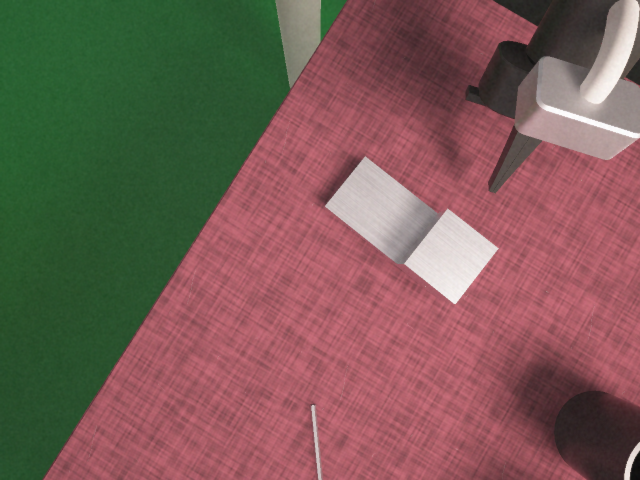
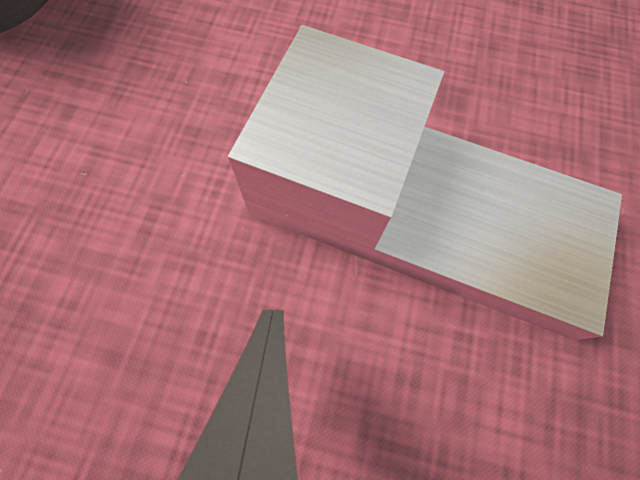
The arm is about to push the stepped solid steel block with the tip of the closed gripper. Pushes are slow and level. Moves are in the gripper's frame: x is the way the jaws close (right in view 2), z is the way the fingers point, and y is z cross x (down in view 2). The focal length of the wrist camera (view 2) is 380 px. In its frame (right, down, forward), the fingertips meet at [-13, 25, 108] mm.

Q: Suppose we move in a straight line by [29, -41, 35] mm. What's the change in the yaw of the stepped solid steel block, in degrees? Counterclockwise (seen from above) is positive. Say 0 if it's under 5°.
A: -10

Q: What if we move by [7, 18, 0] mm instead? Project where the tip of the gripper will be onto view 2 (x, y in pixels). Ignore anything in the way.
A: [297, 378]

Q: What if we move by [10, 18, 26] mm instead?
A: [308, 329]
